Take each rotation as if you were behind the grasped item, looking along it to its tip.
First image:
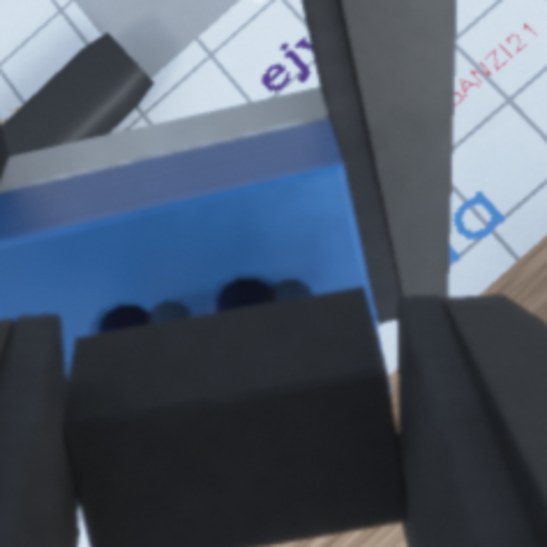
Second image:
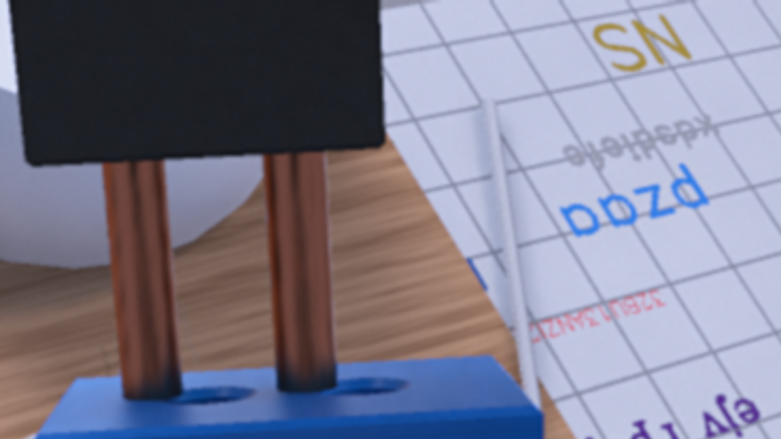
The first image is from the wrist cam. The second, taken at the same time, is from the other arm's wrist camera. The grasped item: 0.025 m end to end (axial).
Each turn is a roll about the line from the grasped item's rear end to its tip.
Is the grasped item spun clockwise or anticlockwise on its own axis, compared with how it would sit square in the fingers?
anticlockwise
